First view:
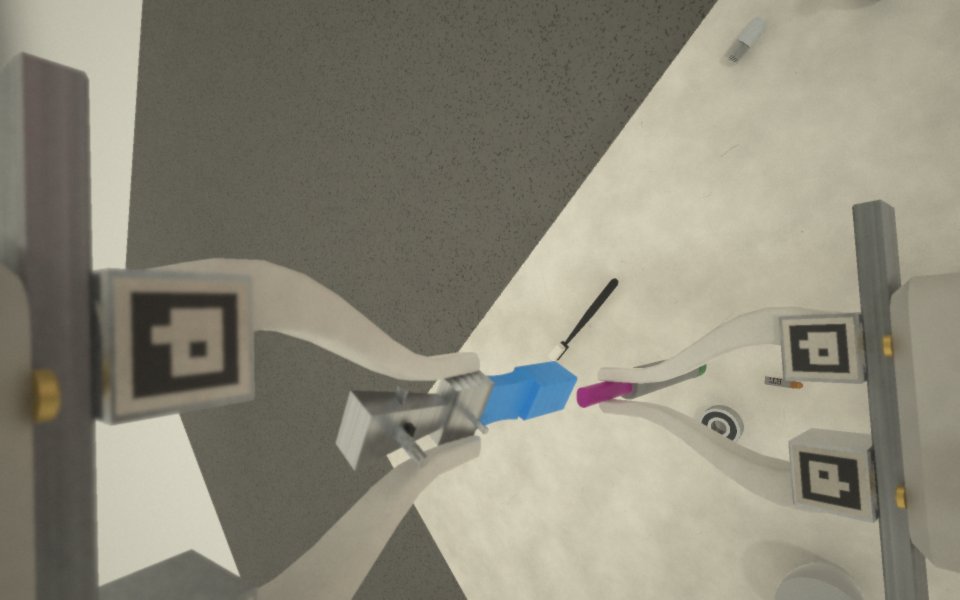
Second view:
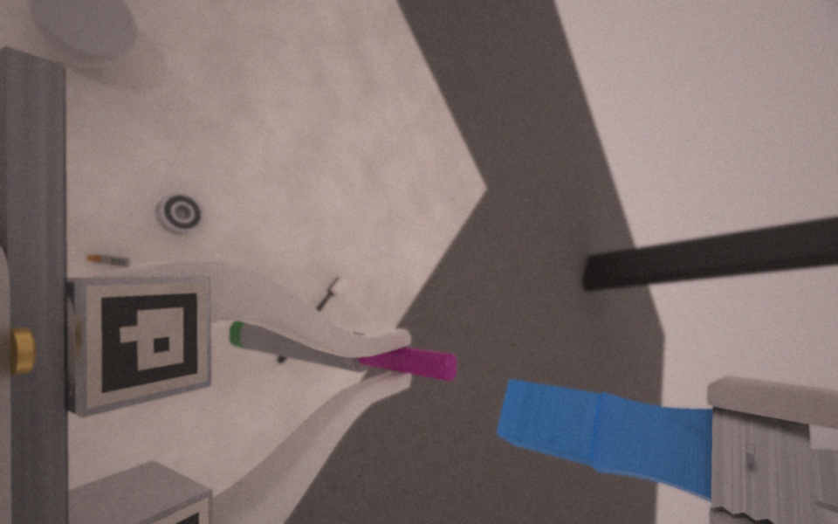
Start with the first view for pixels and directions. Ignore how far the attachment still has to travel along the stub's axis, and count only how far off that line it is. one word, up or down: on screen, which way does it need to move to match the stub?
down
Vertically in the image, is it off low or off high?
High
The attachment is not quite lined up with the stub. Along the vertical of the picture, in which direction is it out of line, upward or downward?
Upward
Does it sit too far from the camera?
No.
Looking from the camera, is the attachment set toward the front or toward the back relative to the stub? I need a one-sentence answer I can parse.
It is set toward the front.
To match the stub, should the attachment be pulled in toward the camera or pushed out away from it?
Pushed out
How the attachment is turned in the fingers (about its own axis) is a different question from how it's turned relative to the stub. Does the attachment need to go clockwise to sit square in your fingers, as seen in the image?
No
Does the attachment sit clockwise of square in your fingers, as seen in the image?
Yes
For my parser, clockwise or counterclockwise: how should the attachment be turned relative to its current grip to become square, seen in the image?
counterclockwise
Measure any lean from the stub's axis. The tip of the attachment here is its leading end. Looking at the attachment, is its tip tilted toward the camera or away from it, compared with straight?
toward
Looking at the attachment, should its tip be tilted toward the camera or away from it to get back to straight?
away
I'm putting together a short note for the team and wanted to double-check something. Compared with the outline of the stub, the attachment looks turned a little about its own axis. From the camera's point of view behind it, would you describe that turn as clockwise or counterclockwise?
Clockwise
